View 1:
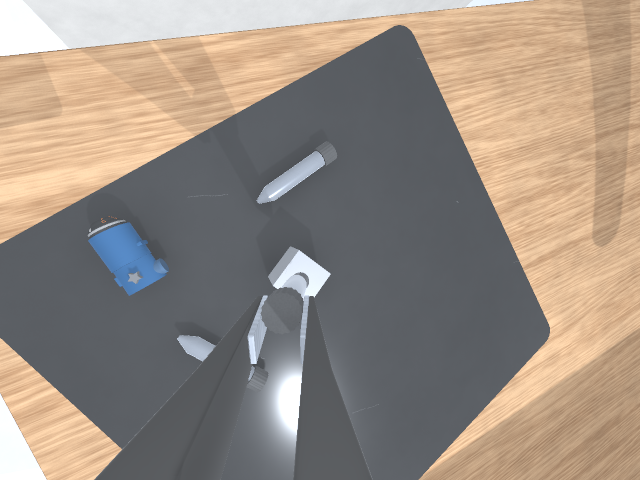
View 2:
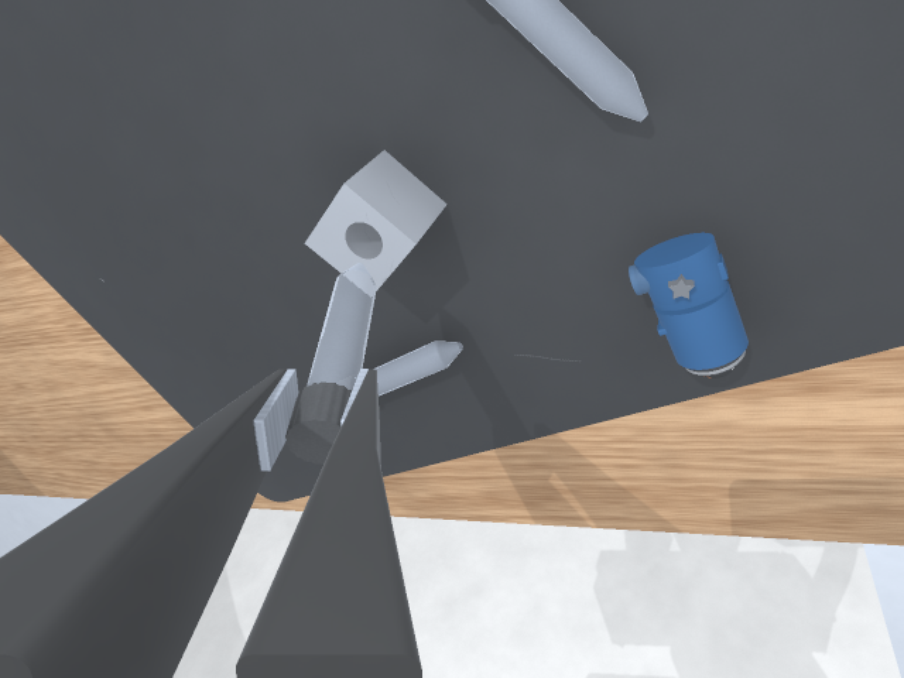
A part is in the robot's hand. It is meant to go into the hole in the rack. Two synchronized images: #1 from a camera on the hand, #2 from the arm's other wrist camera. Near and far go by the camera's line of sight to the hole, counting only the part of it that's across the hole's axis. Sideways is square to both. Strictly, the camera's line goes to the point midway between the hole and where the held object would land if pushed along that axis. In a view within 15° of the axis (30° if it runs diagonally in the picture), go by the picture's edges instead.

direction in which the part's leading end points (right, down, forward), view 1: [0.00, 0.00, 1.00]
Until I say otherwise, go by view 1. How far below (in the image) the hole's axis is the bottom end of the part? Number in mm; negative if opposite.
-3
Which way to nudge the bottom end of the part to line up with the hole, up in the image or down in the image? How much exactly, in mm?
3 mm down
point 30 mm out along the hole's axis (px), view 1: [309, 290]
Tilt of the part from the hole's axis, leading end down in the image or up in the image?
down
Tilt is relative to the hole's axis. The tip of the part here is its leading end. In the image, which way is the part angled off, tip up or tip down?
Tip down
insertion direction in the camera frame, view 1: [-0.30, -0.06, 0.95]
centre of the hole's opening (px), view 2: [363, 240]
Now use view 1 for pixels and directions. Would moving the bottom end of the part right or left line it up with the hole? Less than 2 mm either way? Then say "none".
right
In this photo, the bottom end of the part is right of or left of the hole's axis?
left
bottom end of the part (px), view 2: [360, 266]
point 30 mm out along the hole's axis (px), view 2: [328, 279]
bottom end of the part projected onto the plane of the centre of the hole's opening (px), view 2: [375, 249]
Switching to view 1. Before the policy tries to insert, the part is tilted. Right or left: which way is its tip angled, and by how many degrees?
Right, 17 degrees
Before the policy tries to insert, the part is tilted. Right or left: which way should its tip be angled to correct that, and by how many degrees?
Left, 17 degrees
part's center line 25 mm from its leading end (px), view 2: [351, 307]
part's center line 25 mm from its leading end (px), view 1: [294, 288]
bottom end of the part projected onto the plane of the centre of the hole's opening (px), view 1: [294, 278]
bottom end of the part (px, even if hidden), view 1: [298, 282]
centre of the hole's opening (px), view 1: [299, 281]
